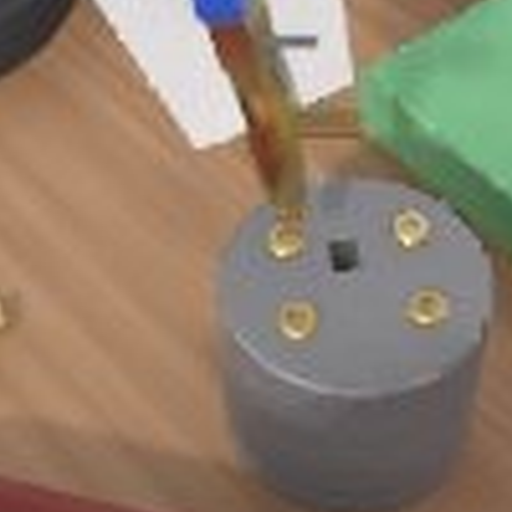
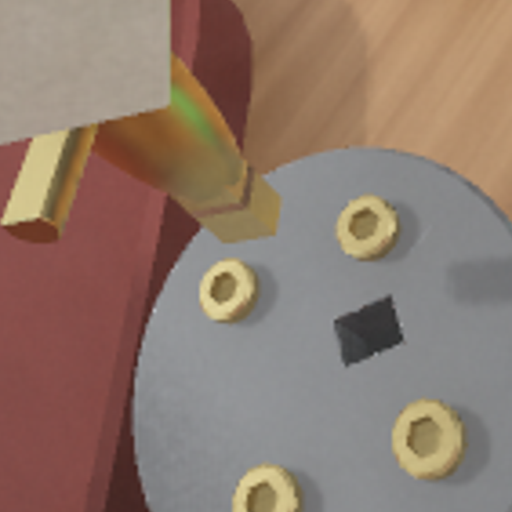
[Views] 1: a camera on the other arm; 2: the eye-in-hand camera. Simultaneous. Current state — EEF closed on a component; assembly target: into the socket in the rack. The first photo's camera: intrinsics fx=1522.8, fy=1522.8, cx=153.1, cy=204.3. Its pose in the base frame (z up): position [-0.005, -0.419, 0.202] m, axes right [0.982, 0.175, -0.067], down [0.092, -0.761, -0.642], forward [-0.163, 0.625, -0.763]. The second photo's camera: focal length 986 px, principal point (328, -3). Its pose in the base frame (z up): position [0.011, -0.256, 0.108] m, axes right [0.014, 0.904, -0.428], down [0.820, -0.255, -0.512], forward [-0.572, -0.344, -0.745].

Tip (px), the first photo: (297, 224)
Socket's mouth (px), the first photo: (344, 254)
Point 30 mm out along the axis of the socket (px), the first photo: (351, 105)
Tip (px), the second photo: (254, 221)
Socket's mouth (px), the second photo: (367, 330)
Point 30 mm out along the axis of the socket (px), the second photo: (162, 196)
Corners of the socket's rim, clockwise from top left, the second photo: (333, 320), (390, 295), (404, 341), (344, 366)
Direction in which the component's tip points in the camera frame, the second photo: [0.47, 0.63, 0.62]
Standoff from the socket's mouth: 11.1 mm
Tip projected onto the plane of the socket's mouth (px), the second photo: (317, 266)
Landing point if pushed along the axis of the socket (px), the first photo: (297, 275)
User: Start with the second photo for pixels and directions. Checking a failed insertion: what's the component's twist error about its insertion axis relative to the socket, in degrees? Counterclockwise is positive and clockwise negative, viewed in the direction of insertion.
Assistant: -17.0°
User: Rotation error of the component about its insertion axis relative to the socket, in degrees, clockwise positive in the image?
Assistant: +17.0
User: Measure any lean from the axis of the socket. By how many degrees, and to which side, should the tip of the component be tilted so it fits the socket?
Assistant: 3.2° to the left
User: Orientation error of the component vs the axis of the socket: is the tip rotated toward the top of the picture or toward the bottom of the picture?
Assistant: Down
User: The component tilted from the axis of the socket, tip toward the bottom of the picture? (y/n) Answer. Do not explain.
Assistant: Yes
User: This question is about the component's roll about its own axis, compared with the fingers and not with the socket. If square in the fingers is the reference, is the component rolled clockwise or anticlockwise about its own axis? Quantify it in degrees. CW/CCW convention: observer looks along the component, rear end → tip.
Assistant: 31.8 degrees clockwise
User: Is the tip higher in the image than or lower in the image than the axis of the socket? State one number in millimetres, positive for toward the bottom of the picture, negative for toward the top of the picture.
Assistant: -6.0
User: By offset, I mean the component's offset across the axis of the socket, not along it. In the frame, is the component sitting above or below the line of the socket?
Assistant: Above
